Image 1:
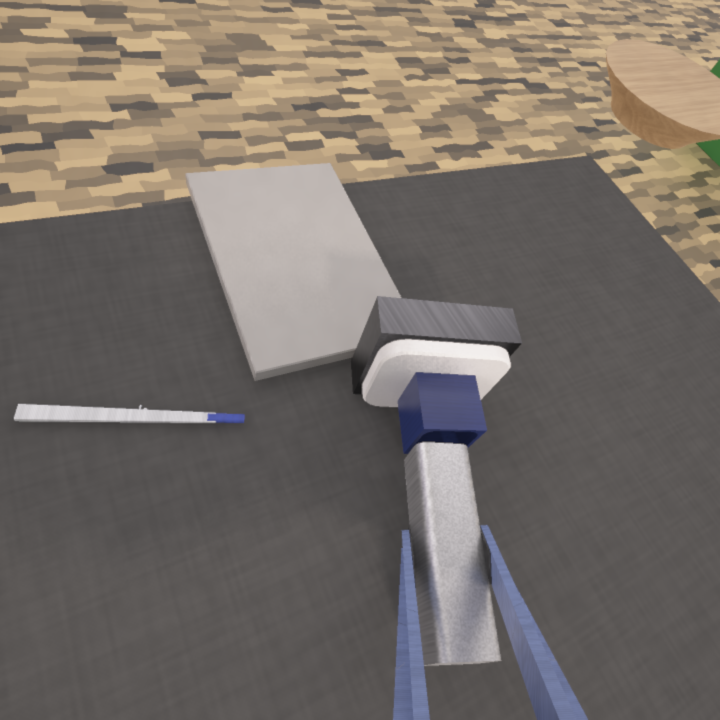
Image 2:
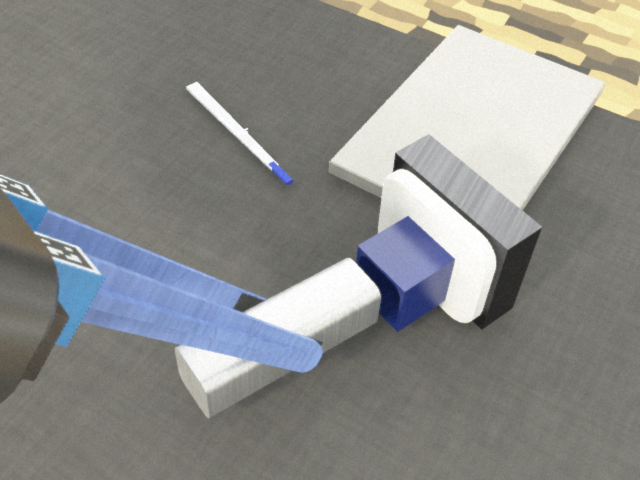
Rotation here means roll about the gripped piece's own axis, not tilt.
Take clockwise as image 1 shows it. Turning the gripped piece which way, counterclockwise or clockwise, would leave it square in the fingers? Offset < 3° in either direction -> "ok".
Counterclockwise

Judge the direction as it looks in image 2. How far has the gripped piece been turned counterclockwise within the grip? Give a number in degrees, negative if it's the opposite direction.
-17
